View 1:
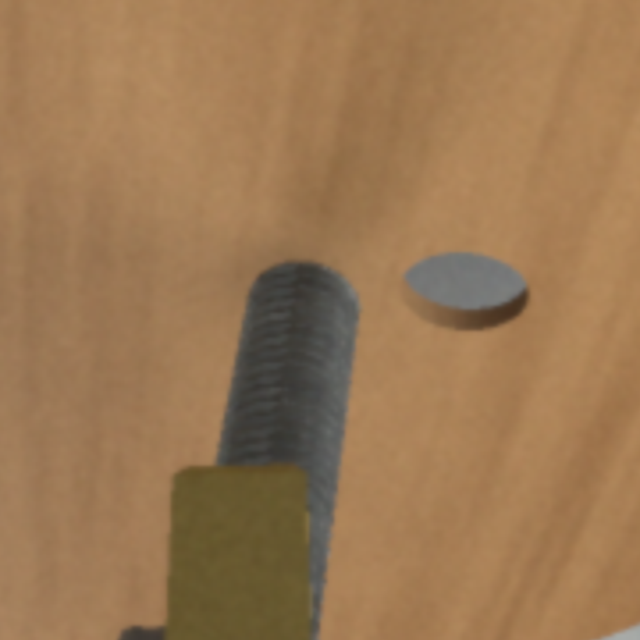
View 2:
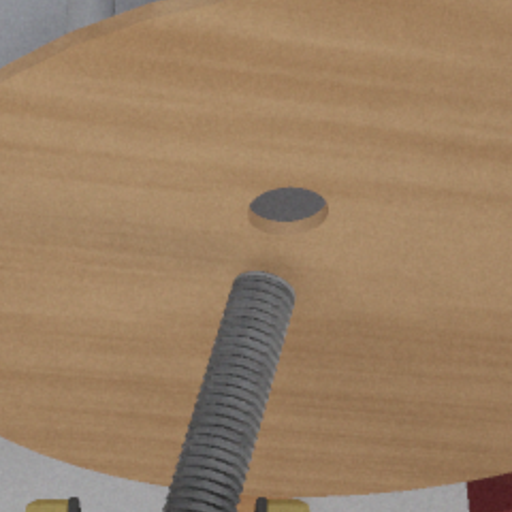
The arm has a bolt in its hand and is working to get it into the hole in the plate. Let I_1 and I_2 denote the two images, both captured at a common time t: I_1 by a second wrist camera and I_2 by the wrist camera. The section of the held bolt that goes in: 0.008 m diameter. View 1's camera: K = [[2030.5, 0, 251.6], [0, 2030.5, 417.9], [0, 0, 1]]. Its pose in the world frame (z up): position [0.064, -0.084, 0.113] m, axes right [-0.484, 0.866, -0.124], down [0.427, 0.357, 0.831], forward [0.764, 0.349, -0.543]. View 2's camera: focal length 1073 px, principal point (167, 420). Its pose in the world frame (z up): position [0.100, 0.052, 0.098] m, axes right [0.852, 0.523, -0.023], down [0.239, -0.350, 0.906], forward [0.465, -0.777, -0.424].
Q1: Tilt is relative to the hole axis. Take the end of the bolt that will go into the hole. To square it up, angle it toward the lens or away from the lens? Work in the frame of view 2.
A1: Toward the lens

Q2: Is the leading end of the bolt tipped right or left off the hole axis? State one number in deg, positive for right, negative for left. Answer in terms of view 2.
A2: 14.6

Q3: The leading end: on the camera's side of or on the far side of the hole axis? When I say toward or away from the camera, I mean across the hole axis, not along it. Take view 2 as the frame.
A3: far side

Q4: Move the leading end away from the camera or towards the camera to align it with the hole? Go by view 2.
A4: towards

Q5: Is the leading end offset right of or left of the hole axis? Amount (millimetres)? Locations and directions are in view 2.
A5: left, 2.8 mm

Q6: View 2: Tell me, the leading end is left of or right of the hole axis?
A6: left
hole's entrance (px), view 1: (464, 292)
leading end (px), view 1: (303, 303)
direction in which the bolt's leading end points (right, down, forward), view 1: [0.12, -0.66, 0.74]
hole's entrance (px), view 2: (287, 212)
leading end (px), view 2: (264, 289)
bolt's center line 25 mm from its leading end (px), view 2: (210, 475)
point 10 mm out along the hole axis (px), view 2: (289, 289)
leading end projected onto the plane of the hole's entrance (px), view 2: (264, 266)
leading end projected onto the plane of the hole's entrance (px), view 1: (308, 266)

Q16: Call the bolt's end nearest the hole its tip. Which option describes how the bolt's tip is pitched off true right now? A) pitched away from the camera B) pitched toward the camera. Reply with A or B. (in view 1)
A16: A

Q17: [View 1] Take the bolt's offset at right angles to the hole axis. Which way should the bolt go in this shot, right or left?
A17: It should go right.
